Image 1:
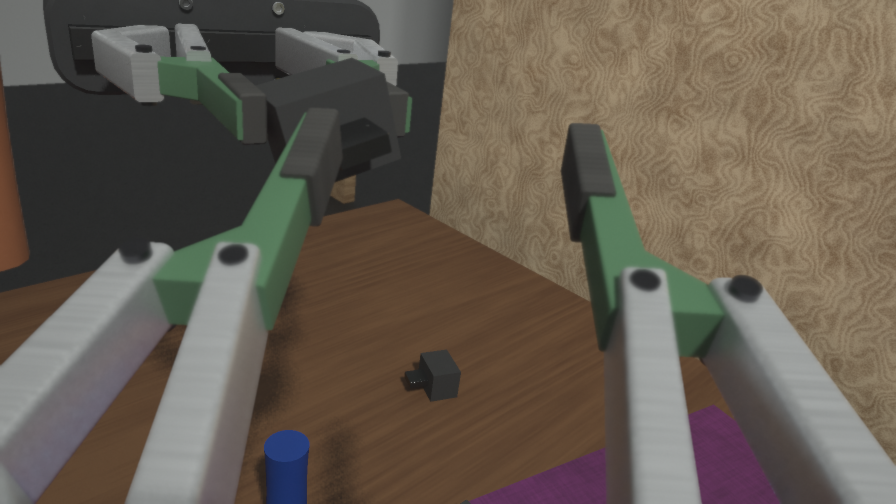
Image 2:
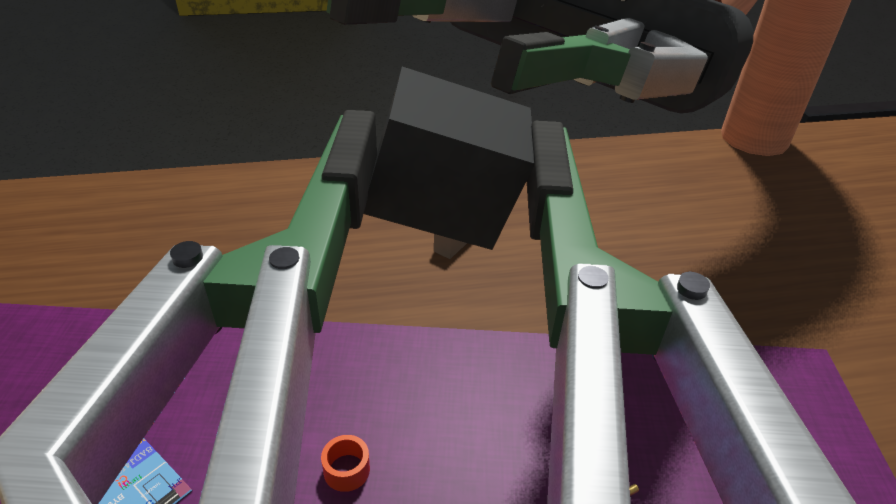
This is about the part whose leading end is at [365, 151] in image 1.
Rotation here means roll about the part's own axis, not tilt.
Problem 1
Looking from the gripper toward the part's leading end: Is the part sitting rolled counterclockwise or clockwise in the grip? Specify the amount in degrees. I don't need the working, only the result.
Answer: 16 degrees clockwise
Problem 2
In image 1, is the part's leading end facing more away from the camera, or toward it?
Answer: toward
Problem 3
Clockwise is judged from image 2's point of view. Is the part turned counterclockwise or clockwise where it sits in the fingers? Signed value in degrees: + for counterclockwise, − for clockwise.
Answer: -16
